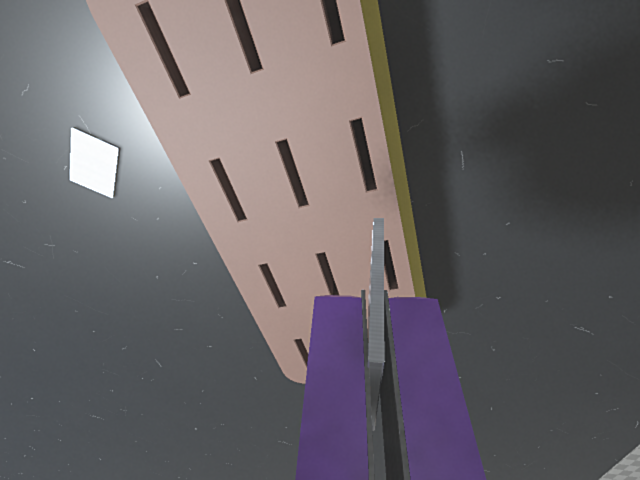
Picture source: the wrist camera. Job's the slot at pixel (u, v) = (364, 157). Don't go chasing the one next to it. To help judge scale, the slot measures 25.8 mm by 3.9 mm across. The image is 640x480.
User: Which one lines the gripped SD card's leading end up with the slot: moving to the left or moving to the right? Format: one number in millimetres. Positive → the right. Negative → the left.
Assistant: 0
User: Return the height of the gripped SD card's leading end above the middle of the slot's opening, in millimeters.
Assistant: 47
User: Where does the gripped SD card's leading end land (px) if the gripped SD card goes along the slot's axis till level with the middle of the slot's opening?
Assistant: (367, 183)
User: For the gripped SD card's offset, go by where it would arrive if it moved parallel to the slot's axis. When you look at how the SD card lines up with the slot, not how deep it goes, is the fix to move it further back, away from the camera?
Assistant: No
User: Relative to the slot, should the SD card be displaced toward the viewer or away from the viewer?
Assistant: Toward the viewer
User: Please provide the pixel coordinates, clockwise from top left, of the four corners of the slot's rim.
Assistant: (350, 121), (361, 118), (377, 189), (366, 191)
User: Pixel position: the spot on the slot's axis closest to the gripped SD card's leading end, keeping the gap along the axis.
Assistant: (370, 222)
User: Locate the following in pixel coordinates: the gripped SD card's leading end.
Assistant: (375, 259)
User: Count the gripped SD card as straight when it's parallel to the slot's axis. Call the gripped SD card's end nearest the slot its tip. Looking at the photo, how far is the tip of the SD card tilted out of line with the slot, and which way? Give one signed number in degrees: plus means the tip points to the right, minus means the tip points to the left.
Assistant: 5°
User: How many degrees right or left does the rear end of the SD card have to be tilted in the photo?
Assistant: 5° right.
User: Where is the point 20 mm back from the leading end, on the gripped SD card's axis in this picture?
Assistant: (373, 334)
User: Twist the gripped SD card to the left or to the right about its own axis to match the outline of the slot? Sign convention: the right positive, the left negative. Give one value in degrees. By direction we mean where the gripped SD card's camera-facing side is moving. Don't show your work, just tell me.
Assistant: -14
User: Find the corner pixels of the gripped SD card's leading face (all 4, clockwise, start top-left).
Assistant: (373, 217), (383, 217), (377, 293), (368, 292)
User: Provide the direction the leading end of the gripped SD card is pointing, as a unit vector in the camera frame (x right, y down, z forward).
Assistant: [0.15, -0.63, 0.76]
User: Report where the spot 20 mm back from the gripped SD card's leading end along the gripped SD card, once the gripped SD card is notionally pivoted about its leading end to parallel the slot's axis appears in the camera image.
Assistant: (382, 323)
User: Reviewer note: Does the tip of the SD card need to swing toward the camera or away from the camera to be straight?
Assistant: The tip needs to swing 8° away from the camera.
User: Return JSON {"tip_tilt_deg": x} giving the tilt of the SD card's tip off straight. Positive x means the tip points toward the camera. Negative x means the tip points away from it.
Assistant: {"tip_tilt_deg": 8}
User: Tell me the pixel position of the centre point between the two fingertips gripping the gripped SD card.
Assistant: (371, 321)
